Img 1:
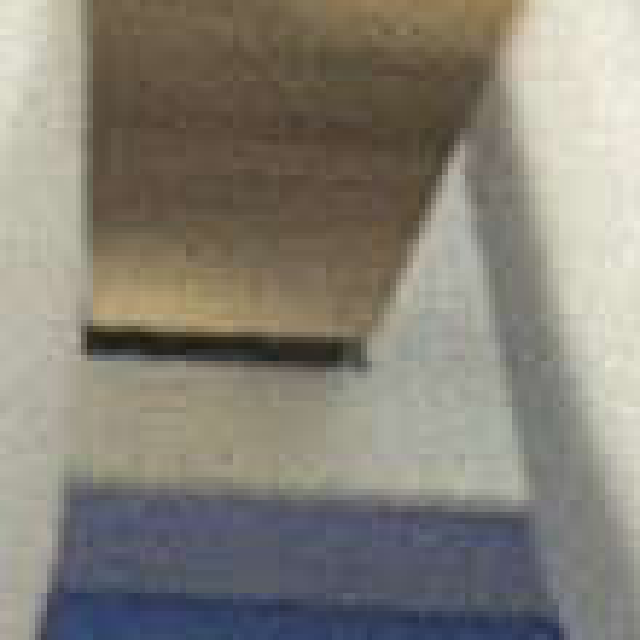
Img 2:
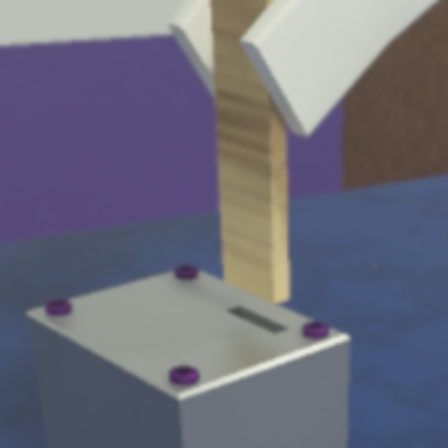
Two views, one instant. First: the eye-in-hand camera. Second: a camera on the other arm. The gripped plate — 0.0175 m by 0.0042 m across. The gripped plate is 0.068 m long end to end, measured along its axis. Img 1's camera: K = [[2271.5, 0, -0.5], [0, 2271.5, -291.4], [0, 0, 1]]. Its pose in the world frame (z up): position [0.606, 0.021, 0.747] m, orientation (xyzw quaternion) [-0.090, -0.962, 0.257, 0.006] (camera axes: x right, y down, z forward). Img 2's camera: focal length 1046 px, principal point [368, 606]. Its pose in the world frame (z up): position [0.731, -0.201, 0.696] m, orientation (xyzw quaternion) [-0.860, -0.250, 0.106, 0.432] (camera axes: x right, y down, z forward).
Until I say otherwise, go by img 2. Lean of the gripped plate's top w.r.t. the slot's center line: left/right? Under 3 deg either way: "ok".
ok
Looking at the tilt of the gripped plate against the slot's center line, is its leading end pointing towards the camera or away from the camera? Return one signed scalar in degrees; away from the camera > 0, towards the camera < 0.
0
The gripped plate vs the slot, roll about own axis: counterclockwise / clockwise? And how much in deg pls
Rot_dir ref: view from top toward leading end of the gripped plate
0 deg
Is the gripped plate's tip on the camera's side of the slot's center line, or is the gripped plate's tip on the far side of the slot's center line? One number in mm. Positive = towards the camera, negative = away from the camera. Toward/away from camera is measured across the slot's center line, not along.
0.0
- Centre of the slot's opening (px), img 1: [224, 325]
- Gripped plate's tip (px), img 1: [230, 297]
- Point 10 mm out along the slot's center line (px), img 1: [232, 281]
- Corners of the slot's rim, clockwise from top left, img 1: [83, 280], [366, 295], [368, 371], [80, 355]
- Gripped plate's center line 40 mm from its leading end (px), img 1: [278, 60]
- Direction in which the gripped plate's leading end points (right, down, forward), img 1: [0.03, 0.49, 0.87]
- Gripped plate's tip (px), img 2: [255, 291]
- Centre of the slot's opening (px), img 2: [256, 319]
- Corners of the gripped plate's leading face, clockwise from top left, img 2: [224, 282], [238, 278], [288, 300], [274, 304]
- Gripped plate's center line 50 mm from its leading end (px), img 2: [247, 44]
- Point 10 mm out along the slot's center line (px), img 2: [255, 276]
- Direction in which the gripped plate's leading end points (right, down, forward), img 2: [-0.03, 0.80, 0.60]
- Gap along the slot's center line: 6.6 mm
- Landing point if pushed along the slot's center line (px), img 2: [256, 319]
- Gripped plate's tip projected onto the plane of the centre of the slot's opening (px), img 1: [224, 325]
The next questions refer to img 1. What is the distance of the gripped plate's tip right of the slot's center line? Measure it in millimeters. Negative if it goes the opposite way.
0.0
